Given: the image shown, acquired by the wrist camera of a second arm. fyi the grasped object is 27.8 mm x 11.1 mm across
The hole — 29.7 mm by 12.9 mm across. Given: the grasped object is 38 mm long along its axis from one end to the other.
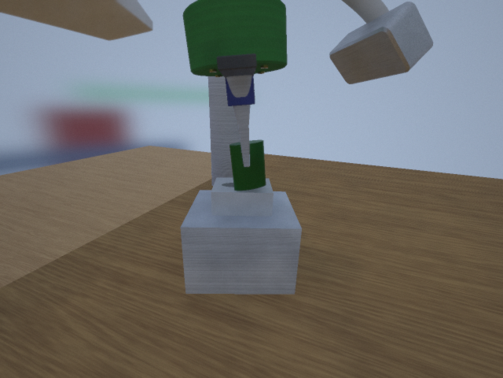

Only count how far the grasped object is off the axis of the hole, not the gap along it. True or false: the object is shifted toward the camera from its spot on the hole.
True

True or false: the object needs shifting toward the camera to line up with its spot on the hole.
False

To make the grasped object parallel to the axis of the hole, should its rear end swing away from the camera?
Yes

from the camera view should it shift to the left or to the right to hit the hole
to the left

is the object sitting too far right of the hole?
yes

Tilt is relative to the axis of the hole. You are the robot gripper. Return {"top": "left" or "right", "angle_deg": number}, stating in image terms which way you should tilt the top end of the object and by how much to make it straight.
{"top": "right", "angle_deg": 5.9}

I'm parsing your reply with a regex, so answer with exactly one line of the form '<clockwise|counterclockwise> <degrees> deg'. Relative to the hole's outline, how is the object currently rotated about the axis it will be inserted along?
counterclockwise 15.0 deg

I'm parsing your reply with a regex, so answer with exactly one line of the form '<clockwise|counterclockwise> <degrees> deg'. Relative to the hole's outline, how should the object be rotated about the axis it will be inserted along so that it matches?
clockwise 15.0 deg

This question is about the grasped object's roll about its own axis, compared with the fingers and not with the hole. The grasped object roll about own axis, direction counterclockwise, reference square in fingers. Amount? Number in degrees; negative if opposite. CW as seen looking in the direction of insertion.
14.8

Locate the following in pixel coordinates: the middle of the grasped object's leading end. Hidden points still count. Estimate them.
[250, 187]

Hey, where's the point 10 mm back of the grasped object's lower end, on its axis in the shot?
[249, 176]

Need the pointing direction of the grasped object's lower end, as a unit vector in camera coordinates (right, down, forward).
[0.07, 0.92, 0.39]

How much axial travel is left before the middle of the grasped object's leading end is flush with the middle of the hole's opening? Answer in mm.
1.7 mm

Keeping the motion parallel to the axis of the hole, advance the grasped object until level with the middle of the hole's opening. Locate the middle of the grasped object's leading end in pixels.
[250, 189]

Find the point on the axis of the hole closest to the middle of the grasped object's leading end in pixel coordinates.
[238, 183]

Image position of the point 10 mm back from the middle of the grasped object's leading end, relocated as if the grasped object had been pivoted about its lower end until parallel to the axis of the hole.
[250, 175]
